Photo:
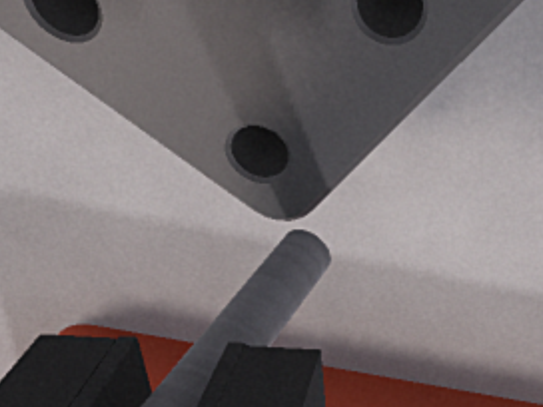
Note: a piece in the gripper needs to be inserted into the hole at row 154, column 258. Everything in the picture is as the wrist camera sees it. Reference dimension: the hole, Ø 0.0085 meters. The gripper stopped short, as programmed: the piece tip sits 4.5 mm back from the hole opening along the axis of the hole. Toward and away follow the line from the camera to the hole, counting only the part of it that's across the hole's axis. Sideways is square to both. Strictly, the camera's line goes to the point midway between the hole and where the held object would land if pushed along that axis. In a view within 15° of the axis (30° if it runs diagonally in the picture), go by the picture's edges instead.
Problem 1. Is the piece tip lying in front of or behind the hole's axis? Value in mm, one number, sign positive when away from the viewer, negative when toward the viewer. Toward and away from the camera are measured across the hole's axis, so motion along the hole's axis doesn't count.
10.1

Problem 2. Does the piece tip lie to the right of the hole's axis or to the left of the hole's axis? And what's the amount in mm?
11.7 mm right

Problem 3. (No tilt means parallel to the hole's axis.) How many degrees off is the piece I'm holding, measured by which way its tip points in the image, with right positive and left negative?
14.0°
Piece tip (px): [307, 251]
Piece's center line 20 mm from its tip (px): [242, 333]
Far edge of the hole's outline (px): [251, 176]
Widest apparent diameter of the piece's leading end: 54 px
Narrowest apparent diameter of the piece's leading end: 35 px
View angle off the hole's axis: 33.9°
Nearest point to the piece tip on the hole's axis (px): [251, 170]
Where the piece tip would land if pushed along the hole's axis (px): [312, 234]
